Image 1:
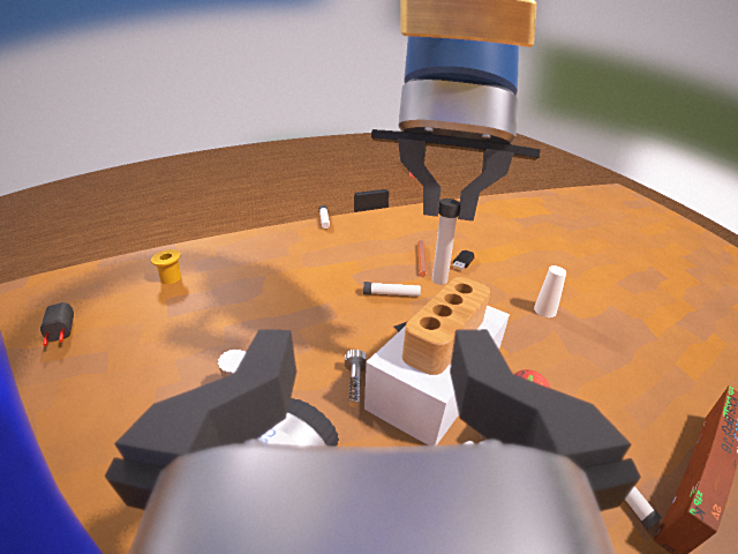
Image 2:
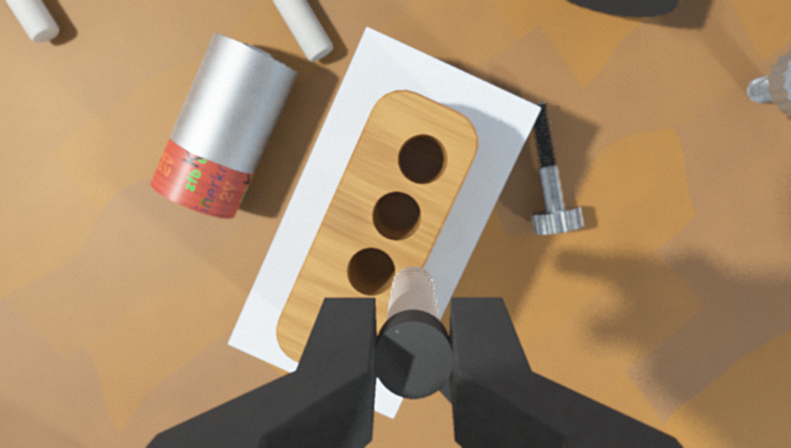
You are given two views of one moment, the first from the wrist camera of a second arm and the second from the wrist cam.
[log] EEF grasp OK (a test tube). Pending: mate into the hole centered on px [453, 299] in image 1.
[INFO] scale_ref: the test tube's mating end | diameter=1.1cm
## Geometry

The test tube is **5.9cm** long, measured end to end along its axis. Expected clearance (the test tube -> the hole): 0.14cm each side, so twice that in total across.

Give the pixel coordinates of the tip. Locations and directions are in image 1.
(439, 281)
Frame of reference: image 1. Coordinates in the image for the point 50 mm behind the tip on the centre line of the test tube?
(448, 214)
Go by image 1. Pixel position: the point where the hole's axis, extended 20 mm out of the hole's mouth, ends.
(457, 274)
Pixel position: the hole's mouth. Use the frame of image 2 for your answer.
(371, 271)
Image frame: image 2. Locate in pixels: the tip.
(413, 286)
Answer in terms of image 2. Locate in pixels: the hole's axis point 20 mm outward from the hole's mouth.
(365, 286)
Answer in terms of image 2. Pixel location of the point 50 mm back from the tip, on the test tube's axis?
(413, 344)
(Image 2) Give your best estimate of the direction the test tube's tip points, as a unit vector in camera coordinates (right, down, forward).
[0.02, -0.10, 0.99]
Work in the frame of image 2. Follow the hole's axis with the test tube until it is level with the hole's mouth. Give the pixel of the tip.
(413, 277)
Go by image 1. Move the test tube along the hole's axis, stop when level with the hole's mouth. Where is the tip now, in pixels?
(437, 295)
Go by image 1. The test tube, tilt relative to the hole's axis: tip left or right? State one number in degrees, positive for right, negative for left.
0
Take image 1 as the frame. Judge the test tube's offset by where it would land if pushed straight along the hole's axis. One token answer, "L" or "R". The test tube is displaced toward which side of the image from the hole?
L
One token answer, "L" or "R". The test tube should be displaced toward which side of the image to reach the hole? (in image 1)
R
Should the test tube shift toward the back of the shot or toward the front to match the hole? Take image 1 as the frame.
Toward the front
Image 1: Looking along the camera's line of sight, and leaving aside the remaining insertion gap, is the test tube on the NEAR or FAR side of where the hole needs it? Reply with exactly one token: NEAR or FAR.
FAR
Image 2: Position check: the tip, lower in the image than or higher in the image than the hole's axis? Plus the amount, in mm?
Lower, 1 mm
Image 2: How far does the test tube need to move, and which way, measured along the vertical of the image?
1 mm toward the top
